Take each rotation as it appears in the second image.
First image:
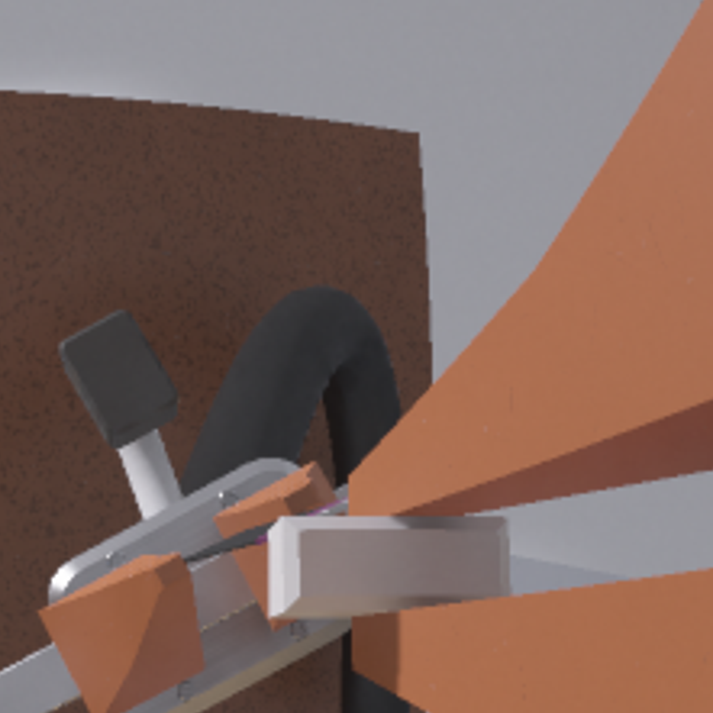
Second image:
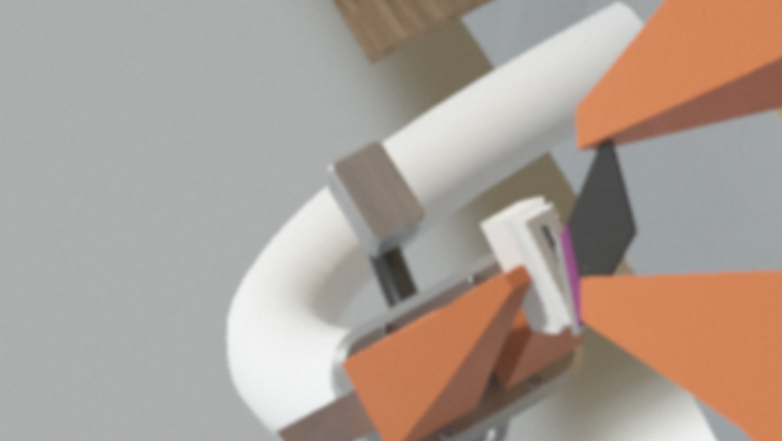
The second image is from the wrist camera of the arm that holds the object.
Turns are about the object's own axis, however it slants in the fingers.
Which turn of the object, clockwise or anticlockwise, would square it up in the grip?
Clockwise

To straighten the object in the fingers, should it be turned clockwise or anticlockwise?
Clockwise
